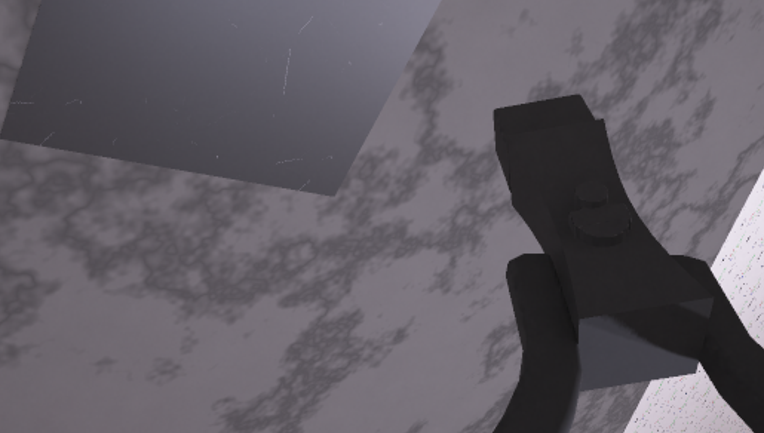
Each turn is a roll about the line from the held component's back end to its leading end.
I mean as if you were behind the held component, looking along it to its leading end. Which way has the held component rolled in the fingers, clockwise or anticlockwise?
anticlockwise
